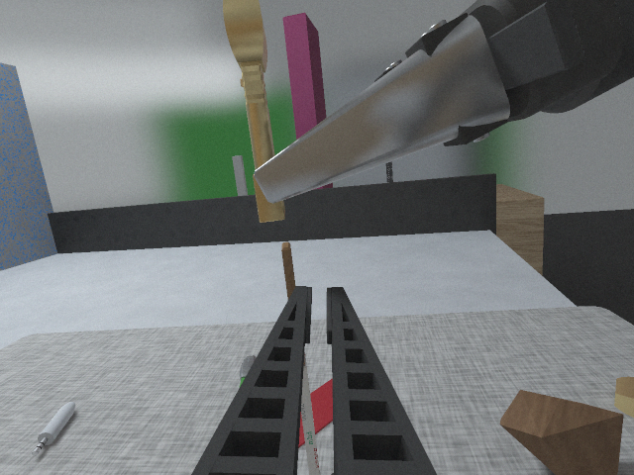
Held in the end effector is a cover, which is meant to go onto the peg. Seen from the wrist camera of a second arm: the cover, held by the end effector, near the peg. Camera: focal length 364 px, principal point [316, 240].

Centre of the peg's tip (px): [285, 244]
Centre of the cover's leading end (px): [273, 217]
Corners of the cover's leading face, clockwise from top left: [262, 216], [285, 213], [284, 219], [259, 222]
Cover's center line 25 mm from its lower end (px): [265, 159]
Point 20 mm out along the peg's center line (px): [280, 201]
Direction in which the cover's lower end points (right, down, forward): [0.11, 0.97, 0.21]
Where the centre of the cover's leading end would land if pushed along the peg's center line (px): [277, 248]
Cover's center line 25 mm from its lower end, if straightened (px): [265, 158]
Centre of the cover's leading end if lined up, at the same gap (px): [282, 214]

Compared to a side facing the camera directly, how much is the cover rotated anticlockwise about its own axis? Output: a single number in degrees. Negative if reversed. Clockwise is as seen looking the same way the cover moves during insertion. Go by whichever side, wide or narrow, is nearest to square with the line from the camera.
-3.7

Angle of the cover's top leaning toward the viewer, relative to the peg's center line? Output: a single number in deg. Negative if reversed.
-0.1

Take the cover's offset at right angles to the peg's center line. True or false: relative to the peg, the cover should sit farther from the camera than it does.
True

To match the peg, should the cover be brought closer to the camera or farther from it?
Farther

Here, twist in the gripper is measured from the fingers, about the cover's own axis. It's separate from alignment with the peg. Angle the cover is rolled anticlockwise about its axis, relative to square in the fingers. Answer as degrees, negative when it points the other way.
-1.0

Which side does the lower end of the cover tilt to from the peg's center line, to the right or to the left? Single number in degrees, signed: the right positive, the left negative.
0.4
